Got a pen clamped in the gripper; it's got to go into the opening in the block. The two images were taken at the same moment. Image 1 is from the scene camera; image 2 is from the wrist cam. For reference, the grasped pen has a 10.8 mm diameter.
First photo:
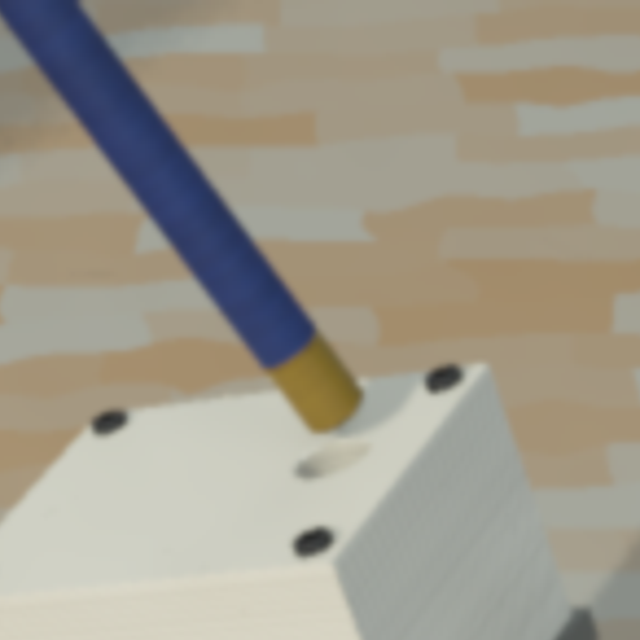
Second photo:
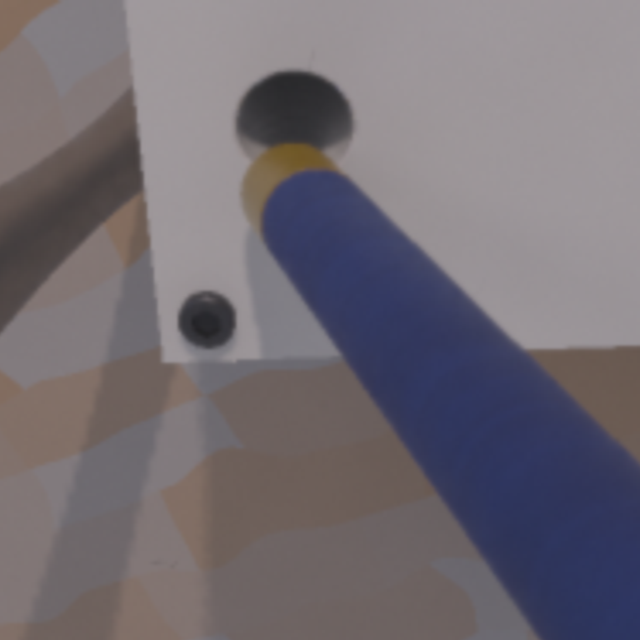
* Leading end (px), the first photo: x=339, y=415
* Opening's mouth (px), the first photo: x=330, y=458
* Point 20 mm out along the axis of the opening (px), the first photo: x=290, y=347
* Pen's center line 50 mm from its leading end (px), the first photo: x=160, y=172
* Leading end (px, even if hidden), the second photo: x=289, y=191
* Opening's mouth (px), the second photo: x=294, y=127
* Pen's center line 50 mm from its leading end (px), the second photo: x=397, y=319
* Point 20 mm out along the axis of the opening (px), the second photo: x=287, y=197
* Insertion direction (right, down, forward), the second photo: [0.18, -0.37, 0.91]
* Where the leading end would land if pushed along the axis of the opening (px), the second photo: x=291, y=175
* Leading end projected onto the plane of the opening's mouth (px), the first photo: x=348, y=440
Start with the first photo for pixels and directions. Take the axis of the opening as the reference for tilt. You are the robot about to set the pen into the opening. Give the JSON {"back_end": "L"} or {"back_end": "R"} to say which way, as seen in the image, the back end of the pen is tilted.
{"back_end": "L"}
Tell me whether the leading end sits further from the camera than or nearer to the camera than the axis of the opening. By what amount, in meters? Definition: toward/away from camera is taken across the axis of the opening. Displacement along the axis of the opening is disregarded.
Further, 0.004 m
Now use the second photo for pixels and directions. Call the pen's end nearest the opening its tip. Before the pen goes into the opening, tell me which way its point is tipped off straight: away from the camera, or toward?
Away
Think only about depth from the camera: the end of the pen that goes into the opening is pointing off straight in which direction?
Away from the camera
